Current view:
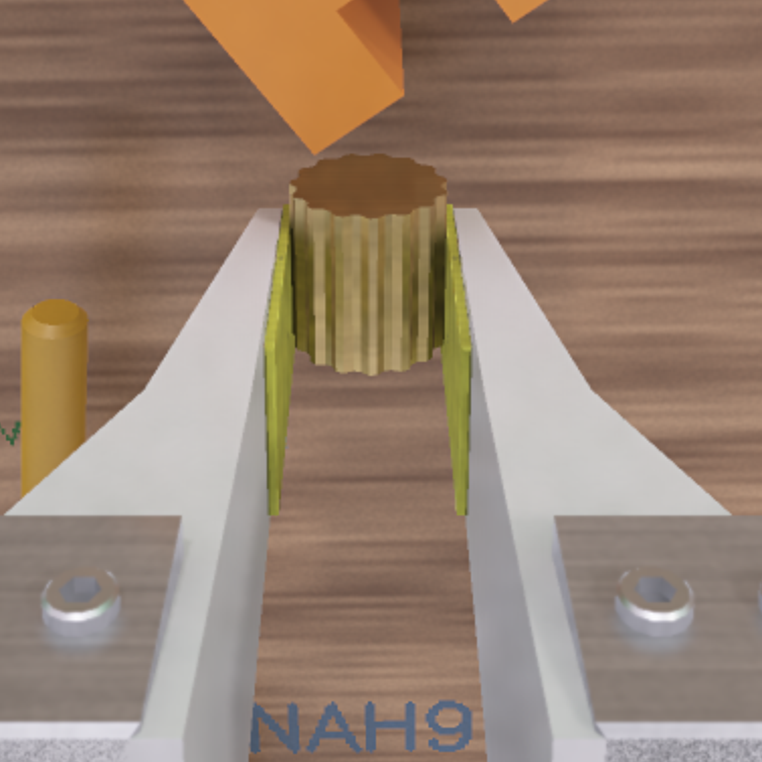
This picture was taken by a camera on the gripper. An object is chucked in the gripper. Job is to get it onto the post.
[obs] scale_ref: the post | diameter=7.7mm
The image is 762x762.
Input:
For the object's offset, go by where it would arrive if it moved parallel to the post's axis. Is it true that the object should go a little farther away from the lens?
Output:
Yes

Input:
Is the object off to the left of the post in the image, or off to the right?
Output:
It's off to the right.

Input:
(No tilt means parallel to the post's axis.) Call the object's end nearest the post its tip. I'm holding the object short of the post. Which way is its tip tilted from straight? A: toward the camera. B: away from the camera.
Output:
A

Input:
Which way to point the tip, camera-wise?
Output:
Away from the camera.

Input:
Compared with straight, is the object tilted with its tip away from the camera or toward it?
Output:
It's tilted with its tip toward the camera.

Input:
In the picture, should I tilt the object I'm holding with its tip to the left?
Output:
Yes
